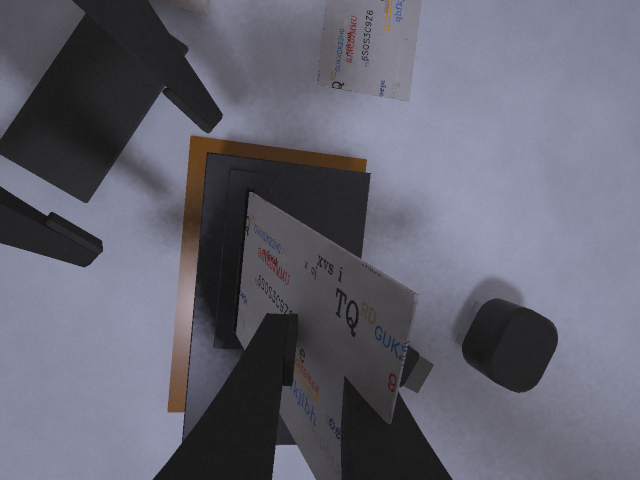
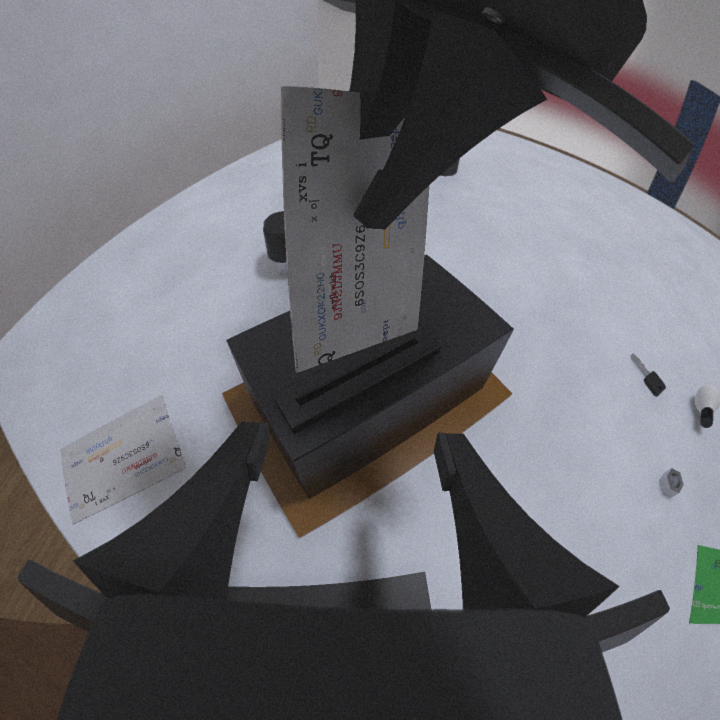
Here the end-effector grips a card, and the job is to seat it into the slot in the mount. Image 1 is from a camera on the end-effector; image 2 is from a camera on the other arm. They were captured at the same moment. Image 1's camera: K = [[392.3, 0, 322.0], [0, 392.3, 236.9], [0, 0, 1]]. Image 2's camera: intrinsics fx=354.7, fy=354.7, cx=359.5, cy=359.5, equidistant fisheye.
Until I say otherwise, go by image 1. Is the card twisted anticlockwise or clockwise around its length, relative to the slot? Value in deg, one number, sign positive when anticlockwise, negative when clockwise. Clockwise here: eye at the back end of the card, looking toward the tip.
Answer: 2
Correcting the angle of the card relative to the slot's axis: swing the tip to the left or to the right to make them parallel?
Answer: Right
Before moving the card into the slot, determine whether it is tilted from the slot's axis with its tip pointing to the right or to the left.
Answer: Left
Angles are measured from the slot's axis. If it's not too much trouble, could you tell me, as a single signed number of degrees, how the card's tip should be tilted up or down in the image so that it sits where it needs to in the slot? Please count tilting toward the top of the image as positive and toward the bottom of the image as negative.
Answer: -13°
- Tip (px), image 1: (243, 266)
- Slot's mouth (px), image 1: (243, 261)
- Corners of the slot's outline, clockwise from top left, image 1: (246, 189), (253, 190), (240, 331), (233, 331)
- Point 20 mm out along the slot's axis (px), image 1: (243, 269)
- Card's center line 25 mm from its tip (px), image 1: (267, 294)
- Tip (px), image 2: (362, 348)
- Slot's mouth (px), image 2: (361, 368)
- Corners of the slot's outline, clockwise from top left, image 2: (297, 399), (414, 337), (418, 341), (300, 404)
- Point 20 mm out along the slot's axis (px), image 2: (363, 335)
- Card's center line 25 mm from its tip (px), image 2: (364, 283)
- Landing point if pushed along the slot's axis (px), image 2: (361, 368)
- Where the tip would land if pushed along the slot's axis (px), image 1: (243, 261)
